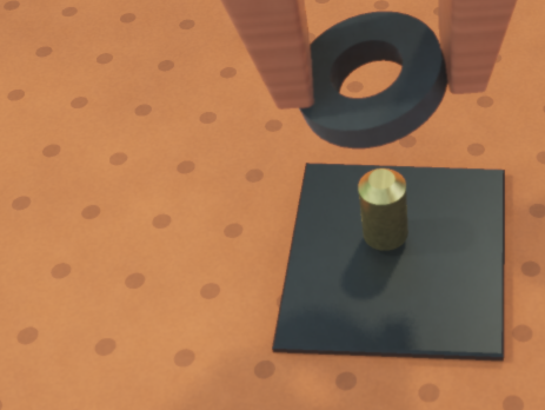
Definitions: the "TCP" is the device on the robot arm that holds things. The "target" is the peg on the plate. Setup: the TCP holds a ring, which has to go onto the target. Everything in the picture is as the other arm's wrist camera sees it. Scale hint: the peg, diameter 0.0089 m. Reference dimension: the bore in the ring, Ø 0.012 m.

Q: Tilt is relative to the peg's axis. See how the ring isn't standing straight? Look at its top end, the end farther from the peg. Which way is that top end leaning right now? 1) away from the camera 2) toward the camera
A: 2
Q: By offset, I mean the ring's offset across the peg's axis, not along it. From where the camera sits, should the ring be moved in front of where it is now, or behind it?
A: behind
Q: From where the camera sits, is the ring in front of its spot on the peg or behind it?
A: in front
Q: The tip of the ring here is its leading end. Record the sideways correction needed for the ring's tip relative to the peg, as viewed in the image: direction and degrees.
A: Left, 13°
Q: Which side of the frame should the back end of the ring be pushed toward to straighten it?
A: Right
